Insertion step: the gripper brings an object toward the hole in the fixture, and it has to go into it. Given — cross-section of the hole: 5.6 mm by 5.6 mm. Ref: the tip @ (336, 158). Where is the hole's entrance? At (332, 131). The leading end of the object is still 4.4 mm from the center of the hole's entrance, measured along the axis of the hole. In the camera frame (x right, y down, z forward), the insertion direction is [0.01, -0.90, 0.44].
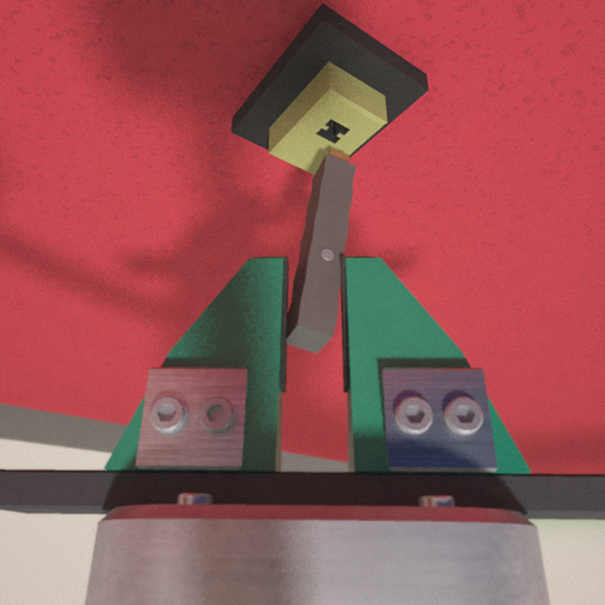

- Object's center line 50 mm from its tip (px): (308, 334)
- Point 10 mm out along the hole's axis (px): (333, 164)
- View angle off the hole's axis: 46 deg
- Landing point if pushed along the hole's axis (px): (335, 144)
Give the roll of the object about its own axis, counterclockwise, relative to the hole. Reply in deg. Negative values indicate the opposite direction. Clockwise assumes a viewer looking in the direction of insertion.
+15
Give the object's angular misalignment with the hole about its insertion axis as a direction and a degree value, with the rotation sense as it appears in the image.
anticlockwise 15 deg
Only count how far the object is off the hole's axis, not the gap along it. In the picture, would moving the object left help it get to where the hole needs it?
Yes
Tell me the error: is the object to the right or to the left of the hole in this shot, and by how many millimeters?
To the right, 0.6 millimeters
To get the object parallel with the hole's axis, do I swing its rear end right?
Yes
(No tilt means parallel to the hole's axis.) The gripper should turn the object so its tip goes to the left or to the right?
So the tip goes to the left.
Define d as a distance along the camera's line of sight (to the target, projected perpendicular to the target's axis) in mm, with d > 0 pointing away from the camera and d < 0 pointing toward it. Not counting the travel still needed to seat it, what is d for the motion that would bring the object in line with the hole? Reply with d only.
-4.2
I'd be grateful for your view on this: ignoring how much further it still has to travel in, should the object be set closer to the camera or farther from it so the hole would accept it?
closer
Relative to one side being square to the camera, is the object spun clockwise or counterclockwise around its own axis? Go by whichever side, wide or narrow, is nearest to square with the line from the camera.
Clockwise
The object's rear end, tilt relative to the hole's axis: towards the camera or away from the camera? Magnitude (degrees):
Towards, 8 deg
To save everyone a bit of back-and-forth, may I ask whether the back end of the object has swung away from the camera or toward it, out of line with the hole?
Toward
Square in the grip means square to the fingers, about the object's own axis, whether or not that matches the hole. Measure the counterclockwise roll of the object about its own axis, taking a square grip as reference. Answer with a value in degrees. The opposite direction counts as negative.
-22
